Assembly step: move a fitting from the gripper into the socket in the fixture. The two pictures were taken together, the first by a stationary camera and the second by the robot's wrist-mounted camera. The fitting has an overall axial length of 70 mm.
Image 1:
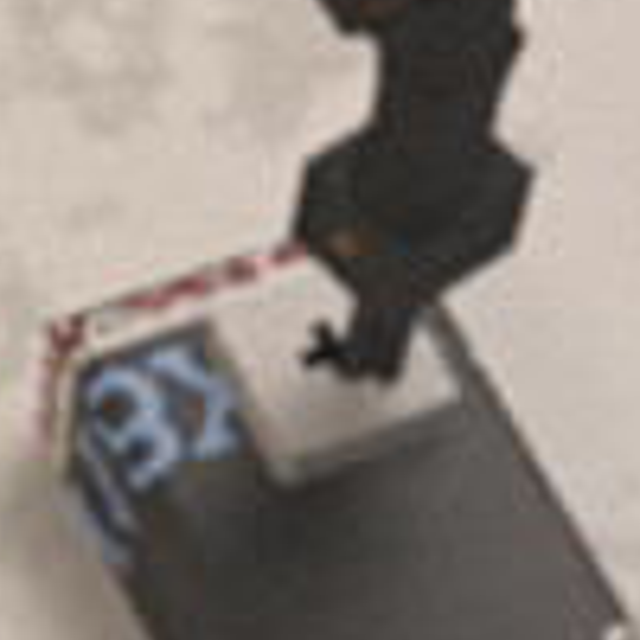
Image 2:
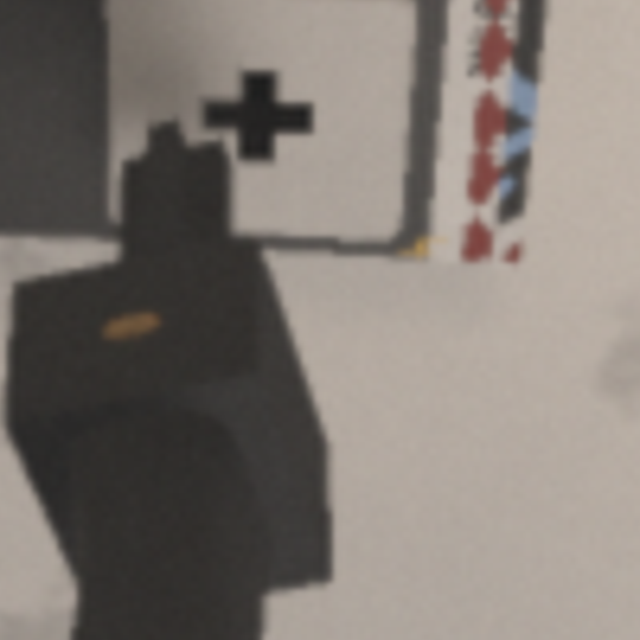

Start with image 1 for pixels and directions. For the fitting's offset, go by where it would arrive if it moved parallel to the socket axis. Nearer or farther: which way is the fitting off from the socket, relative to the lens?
Nearer
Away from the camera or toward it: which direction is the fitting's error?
Toward the camera.
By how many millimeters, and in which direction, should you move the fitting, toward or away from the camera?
3 mm away from the camera
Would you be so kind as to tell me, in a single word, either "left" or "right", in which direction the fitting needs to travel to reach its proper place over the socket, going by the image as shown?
left
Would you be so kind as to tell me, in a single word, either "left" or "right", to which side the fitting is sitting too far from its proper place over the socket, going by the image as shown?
right
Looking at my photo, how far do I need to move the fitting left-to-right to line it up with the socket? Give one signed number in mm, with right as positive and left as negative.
-4 mm
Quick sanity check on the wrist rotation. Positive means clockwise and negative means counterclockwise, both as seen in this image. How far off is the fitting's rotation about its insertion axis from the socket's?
-16°
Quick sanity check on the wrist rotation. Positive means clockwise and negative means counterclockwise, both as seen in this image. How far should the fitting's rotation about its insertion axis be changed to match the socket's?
16°
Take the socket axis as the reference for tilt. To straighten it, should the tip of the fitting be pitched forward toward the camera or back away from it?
The tip should be pitched back away from the camera.
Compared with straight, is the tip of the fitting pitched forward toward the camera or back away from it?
The tip is pitched forward toward the camera.
